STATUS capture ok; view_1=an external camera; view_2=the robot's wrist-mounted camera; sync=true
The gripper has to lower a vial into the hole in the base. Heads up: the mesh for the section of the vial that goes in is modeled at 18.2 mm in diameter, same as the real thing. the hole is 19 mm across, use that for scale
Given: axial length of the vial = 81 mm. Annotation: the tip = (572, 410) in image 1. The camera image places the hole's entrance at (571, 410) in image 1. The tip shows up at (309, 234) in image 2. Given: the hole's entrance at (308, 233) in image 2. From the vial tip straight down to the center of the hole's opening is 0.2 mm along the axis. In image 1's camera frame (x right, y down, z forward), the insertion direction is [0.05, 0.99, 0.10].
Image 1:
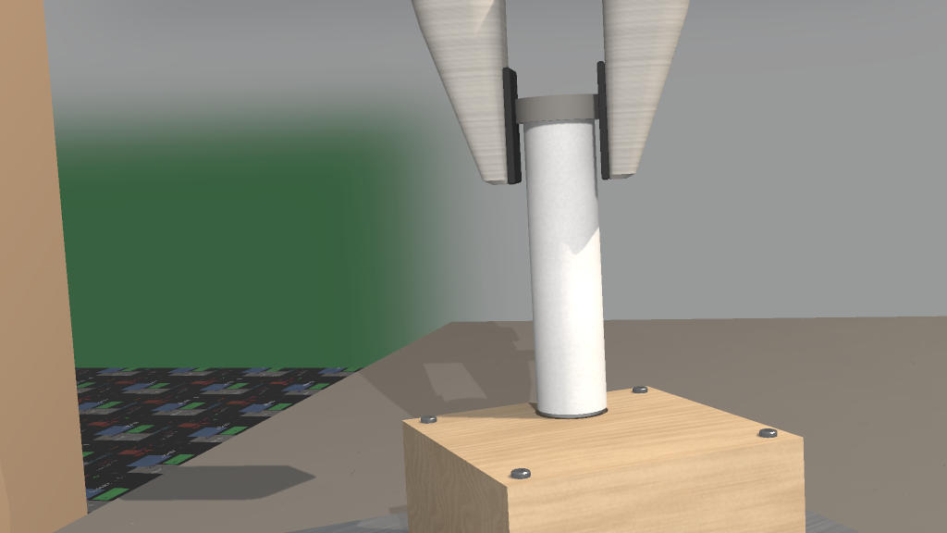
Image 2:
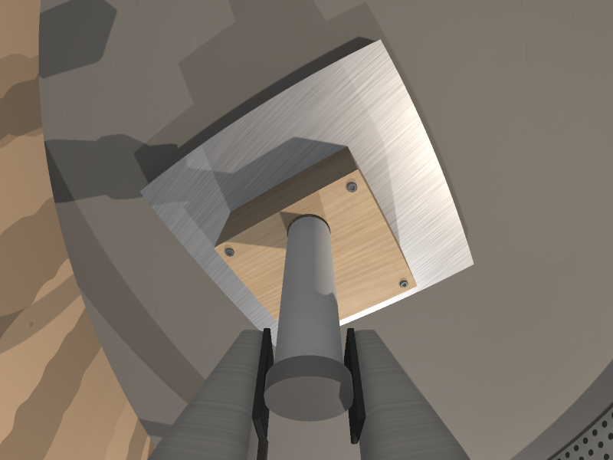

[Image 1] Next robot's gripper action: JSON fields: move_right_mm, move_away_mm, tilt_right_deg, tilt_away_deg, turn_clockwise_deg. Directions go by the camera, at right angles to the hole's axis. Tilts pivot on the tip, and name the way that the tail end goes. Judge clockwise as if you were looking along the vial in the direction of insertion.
{"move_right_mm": -0.2, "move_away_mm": 0.3, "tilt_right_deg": 0, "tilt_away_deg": 0, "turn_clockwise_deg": 0}
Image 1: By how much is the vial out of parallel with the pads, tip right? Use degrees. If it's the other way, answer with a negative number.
0
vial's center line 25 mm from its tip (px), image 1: (567, 315)
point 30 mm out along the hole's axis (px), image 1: (566, 296)
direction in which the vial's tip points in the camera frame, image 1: [0.05, 0.99, 0.09]
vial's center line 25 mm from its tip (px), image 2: (309, 267)
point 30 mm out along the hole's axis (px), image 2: (308, 275)
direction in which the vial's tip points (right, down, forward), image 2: [0.00, -0.49, 0.87]
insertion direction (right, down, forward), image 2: [0.00, -0.49, 0.87]
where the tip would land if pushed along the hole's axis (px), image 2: (309, 234)
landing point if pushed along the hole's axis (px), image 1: (572, 411)
